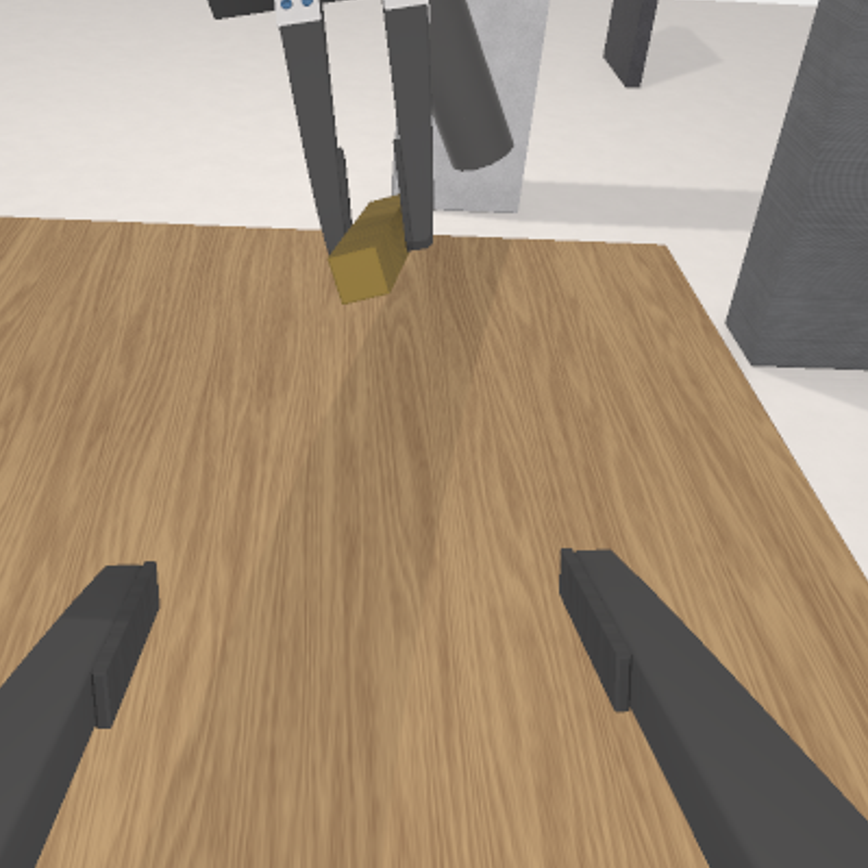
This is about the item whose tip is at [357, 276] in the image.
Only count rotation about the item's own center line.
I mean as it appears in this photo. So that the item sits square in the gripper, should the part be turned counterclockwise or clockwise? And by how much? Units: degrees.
Clockwise, 9°
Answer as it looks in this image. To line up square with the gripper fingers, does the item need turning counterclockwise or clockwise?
Clockwise
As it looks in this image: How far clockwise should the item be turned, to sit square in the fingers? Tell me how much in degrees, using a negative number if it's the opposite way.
+9
